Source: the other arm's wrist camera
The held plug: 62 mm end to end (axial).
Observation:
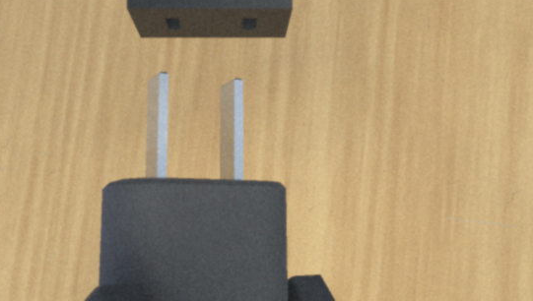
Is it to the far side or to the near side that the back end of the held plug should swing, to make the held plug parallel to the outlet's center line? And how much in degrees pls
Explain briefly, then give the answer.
If it were straight, the held plug would be seen about 78° from end-on
It's seen about 78° from end-on
Its back end leans 78 - 78 = 0°
Answer: 0°
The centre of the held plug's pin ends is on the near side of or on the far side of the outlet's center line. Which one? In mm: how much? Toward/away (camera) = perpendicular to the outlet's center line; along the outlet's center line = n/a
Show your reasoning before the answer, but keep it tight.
Tip at [195, 78], outlet at [211, 23]
Gap along the axis ≈ 9.5 mm
Pushed straight in, it lands at [196, 22]
Its miss has a component of 1.7 px to the near side
Scale that way ≈ 1.64 px/mm
Offset = 1.7 / 1.64 = 1.0 mm
Answer: near side, 1.0 mm
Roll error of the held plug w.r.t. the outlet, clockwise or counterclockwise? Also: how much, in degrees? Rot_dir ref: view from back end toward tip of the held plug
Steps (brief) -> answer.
Across its tip, its midline runs from [153, 74] to [235, 81]
Matched to the outlet, that would run from [151, 78] to [238, 78]
So it's rolled about 23° clockwise
Answer: clockwise, 23°
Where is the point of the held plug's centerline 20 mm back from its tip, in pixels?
[193, 202]
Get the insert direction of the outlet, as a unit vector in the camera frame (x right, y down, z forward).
[0.00, -0.98, 0.22]
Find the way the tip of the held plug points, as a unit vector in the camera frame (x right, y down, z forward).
[0.00, -0.98, 0.22]
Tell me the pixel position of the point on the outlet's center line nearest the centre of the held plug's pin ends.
[211, 79]
